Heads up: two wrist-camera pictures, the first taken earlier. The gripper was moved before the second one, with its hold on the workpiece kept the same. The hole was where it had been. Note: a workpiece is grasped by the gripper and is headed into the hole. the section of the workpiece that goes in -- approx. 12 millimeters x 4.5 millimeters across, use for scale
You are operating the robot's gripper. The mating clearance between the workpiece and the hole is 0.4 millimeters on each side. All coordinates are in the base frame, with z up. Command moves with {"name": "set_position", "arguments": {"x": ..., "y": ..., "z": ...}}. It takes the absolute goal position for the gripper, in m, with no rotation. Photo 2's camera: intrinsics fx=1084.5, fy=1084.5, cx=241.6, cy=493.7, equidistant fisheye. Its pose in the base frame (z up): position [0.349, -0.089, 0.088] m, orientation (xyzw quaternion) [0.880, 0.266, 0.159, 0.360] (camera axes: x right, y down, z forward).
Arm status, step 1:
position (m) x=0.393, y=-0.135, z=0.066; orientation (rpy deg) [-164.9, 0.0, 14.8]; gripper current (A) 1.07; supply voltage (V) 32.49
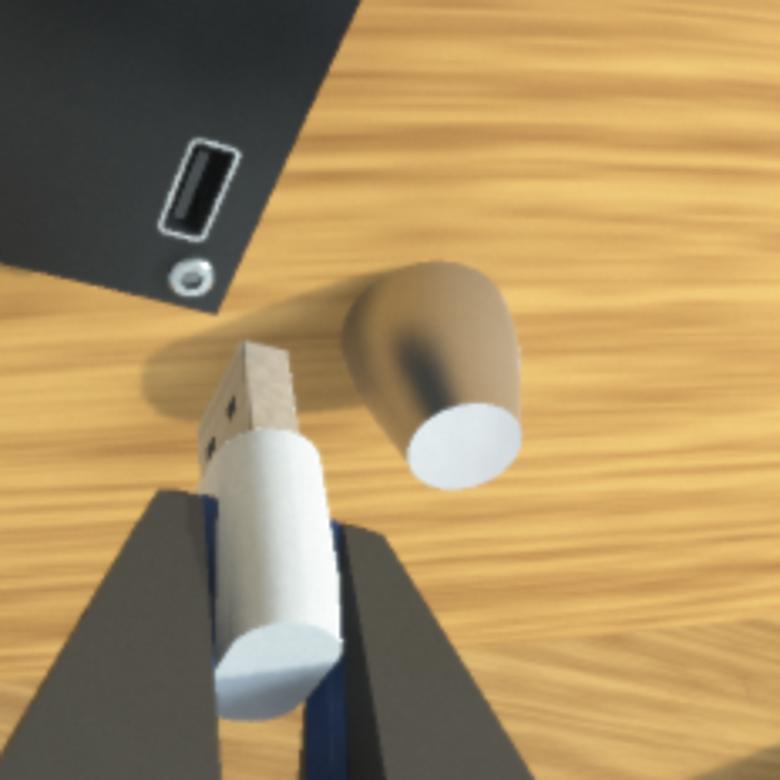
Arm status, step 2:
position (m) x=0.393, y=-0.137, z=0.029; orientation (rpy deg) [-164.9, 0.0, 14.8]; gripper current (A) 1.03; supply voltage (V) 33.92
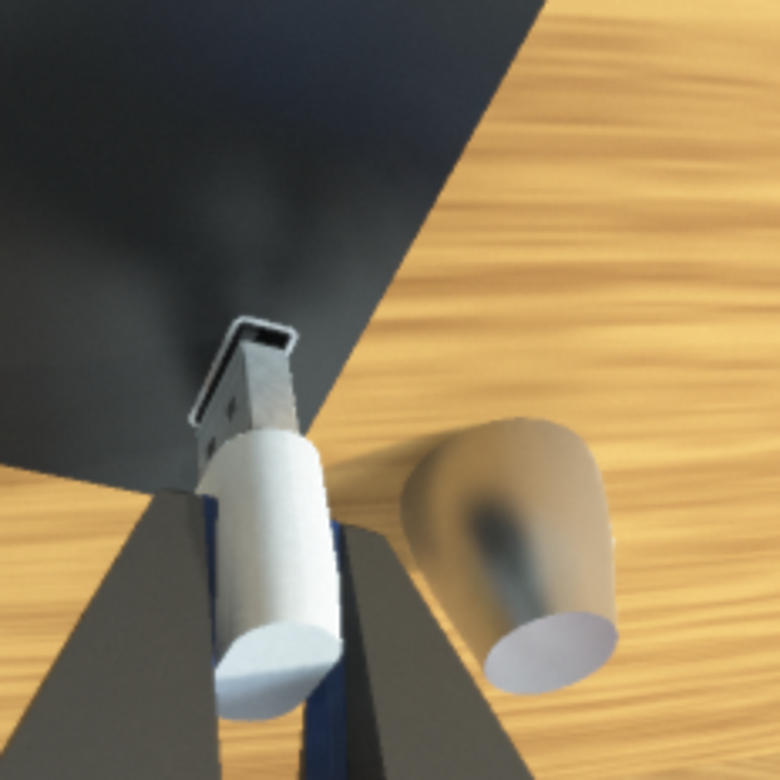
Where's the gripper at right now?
x=0.393, y=-0.137, z=0.029
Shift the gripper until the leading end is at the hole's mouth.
{"name": "set_position", "arguments": {"x": 0.393, "y": -0.136, "z": 0.029}}
